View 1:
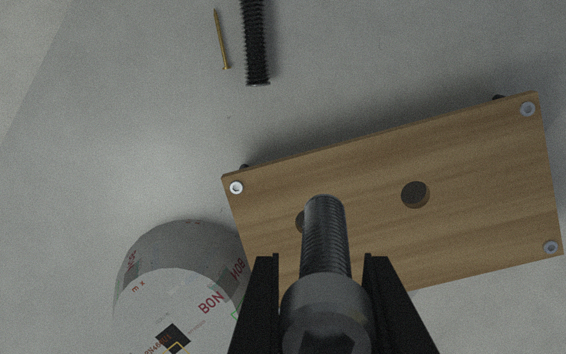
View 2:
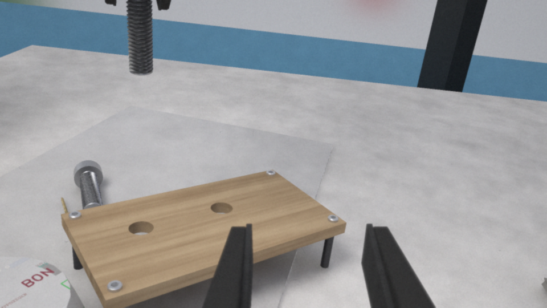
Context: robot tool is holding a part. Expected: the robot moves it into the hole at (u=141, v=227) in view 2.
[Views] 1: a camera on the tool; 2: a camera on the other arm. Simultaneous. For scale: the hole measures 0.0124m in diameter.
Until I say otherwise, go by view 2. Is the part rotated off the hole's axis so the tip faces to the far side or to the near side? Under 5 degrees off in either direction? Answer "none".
far side

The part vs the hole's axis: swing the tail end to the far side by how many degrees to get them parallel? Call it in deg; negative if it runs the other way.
8
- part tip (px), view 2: (141, 71)
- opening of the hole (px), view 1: (309, 222)
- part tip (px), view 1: (324, 211)

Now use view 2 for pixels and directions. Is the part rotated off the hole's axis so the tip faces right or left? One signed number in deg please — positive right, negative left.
1
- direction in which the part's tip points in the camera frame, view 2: [-0.12, 0.85, 0.52]
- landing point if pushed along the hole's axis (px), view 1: (317, 155)

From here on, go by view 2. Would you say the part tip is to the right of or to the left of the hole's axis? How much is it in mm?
0.4 mm right
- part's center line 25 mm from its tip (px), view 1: (325, 259)
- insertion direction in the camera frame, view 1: [0.04, -0.26, 0.96]
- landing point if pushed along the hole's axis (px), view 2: (141, 198)

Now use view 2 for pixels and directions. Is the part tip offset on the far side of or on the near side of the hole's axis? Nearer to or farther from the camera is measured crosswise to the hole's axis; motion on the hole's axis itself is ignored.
far side

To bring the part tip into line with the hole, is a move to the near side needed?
yes
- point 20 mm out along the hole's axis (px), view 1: (310, 239)
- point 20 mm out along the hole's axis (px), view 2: (140, 193)
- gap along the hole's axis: 72.6 mm

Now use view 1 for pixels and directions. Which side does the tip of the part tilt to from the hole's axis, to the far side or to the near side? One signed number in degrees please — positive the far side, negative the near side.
-7
